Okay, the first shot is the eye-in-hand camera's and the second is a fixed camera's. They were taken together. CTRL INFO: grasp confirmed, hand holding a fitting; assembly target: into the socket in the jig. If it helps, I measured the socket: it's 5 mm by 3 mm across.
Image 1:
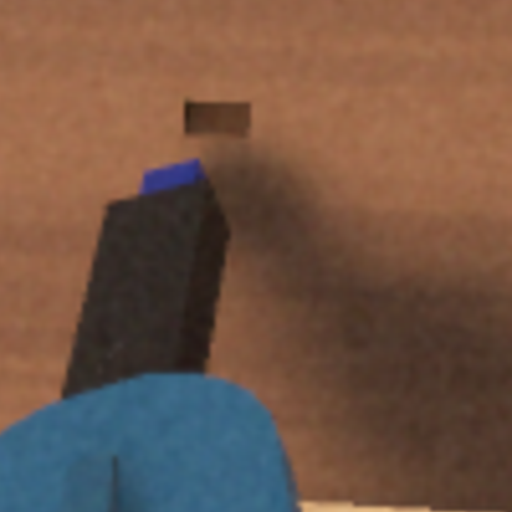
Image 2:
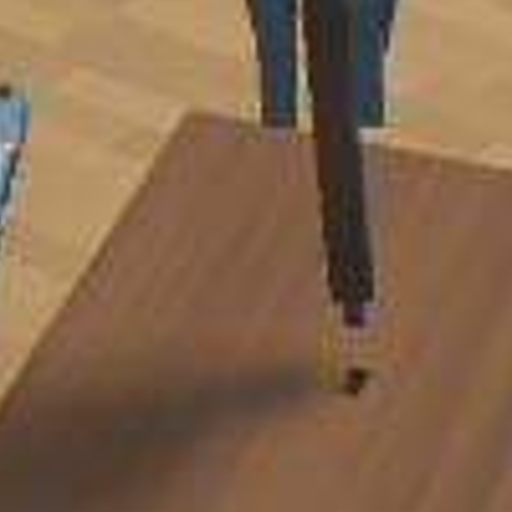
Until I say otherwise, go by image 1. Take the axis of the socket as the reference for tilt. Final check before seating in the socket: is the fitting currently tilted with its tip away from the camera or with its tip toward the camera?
It is tilted with its tip 2.1° toward the camera.
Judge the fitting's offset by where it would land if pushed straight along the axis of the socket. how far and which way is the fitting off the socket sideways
2 mm left
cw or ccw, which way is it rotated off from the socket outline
ccw
